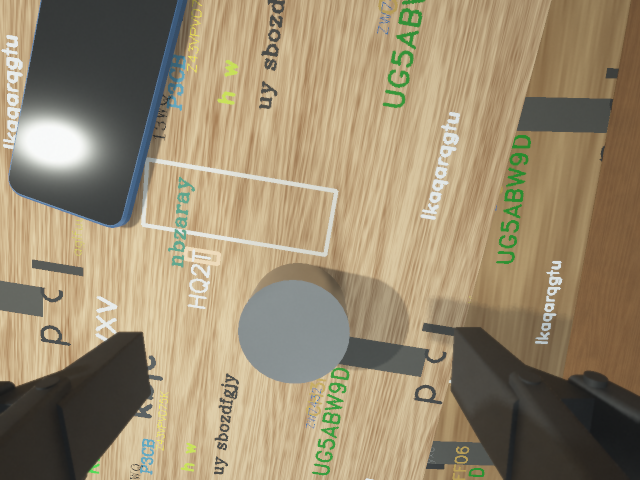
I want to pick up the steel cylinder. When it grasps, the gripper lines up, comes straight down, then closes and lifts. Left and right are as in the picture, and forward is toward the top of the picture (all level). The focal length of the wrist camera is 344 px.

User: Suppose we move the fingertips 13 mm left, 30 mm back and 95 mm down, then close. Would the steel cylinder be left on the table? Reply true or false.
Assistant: false
